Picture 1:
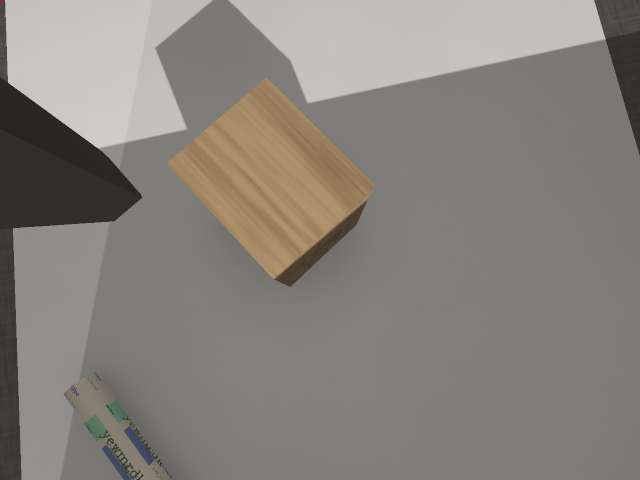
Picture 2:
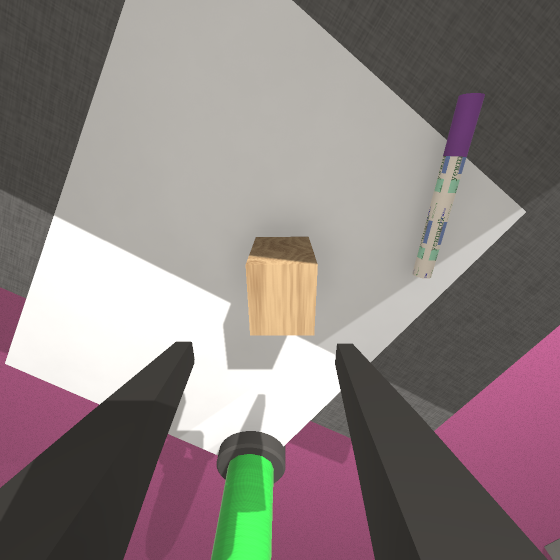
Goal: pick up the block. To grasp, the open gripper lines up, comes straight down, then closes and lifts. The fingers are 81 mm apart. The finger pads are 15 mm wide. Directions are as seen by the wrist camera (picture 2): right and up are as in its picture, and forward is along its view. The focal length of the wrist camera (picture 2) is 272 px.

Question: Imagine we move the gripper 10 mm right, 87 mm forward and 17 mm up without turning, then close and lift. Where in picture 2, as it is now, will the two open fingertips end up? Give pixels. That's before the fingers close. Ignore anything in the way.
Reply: (235, 305) and (326, 306)

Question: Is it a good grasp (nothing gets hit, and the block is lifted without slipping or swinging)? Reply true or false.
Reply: true
